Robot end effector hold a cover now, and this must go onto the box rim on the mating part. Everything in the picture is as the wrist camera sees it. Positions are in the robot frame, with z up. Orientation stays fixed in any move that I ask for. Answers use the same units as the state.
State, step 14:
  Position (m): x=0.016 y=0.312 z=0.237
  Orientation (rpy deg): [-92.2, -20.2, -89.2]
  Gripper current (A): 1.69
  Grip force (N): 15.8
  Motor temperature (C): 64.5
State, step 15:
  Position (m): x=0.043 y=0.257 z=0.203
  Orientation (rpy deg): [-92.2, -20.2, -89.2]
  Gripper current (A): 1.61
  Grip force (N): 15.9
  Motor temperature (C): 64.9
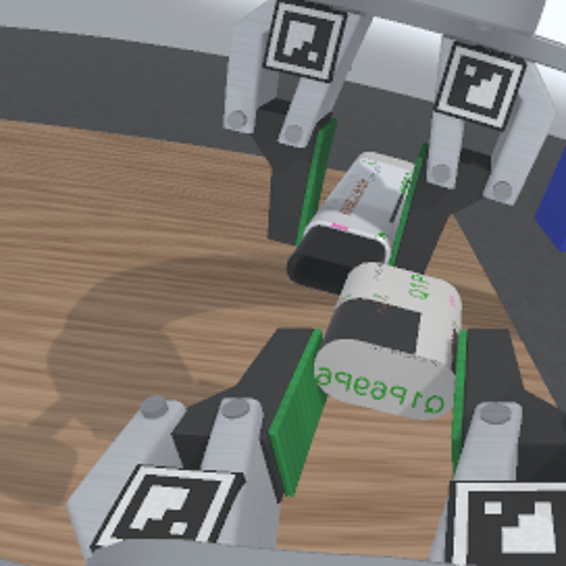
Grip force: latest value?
15.9 N
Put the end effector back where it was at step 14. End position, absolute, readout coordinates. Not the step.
x=0.016 y=0.312 z=0.237
